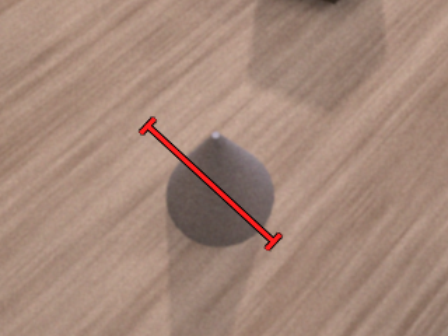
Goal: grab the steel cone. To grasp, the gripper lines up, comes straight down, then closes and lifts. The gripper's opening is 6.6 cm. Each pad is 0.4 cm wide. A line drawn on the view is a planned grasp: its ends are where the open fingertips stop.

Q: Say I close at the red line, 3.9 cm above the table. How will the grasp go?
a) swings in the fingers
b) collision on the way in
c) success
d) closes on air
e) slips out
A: e
